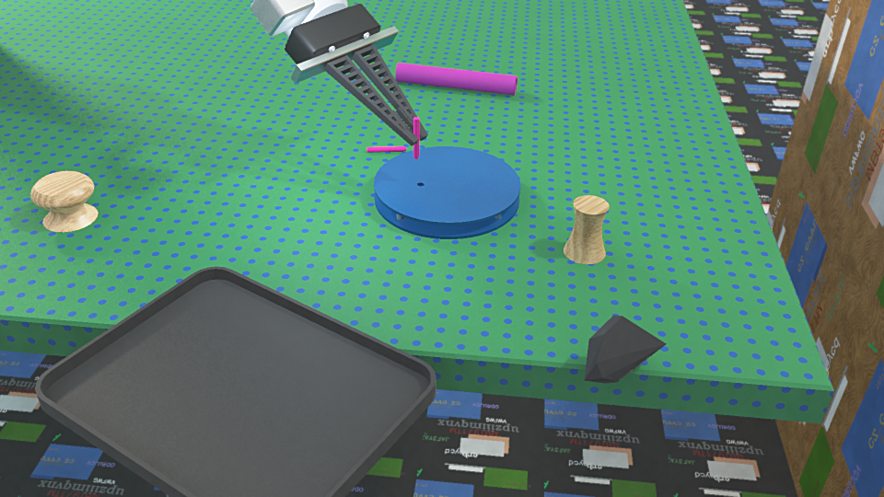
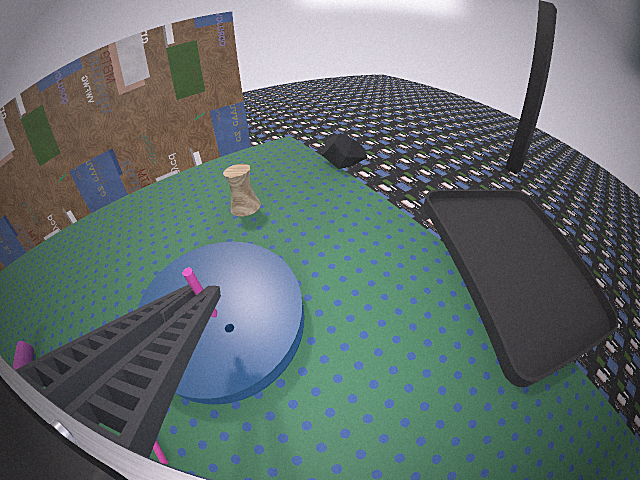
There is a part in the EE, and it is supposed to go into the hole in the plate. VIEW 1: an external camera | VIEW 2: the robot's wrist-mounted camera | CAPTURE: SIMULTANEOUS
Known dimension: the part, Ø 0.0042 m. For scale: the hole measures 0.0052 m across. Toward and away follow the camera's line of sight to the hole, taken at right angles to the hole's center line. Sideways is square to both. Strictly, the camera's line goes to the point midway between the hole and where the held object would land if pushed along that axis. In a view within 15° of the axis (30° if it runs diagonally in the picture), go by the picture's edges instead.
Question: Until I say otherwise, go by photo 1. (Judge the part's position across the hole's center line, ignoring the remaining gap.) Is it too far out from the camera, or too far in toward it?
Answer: Too far out from the camera, 2 mm.

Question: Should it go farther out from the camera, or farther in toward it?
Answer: Farther in toward the camera, 2 mm.

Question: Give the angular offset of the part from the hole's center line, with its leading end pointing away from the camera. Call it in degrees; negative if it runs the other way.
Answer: 0.0

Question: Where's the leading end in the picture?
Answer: (416, 158)

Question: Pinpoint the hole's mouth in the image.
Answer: (420, 184)

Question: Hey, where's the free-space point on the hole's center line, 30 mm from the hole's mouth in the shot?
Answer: (420, 147)

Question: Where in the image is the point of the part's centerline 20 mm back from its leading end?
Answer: (416, 133)

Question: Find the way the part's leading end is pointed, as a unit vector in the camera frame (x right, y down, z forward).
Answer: [-0.02, 0.81, 0.58]

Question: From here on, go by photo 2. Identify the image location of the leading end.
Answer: (214, 315)

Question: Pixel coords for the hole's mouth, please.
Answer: (229, 328)

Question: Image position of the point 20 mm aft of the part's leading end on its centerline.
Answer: (198, 290)

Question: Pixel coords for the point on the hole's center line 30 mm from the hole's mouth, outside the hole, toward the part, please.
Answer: (209, 296)

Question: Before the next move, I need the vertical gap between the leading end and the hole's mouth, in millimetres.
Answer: 20

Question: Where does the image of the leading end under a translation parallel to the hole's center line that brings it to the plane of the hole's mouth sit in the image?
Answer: (228, 334)

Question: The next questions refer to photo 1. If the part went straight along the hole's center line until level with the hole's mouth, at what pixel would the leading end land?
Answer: (416, 182)
